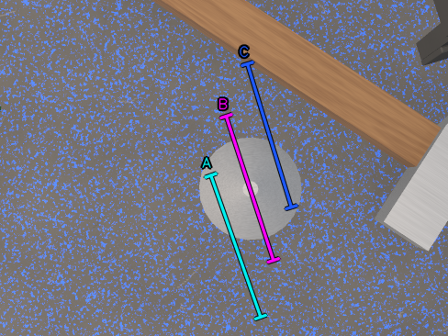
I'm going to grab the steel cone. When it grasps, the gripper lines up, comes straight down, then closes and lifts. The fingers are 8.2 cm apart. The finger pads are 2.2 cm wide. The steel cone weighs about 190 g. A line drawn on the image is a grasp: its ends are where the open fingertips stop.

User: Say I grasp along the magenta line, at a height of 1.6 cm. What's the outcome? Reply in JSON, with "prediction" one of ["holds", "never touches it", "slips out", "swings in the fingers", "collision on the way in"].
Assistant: {"prediction": "slips out"}
